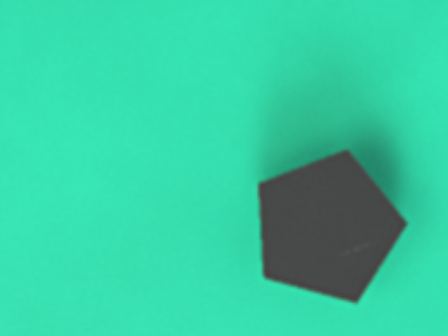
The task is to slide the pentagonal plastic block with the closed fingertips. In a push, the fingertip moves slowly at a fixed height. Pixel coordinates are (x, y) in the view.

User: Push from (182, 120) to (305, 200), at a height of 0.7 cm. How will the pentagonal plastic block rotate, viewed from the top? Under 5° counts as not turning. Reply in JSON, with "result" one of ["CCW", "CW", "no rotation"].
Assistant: {"result": "no rotation"}
